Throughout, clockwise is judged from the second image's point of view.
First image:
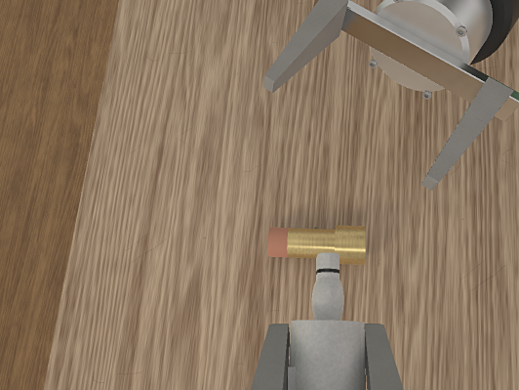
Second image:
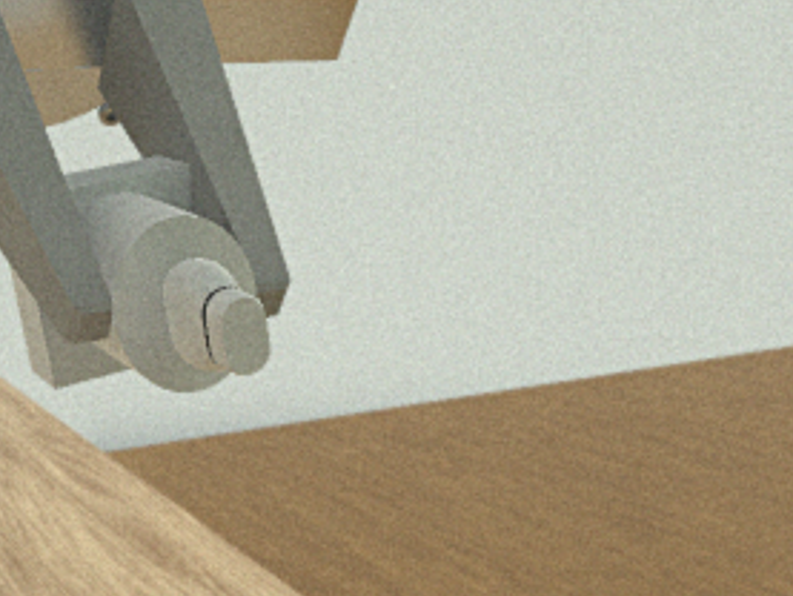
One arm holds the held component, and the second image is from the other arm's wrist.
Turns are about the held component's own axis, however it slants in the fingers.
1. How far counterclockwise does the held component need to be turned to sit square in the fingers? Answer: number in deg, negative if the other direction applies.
-7

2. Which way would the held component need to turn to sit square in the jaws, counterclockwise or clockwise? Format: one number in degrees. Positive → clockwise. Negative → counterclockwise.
7
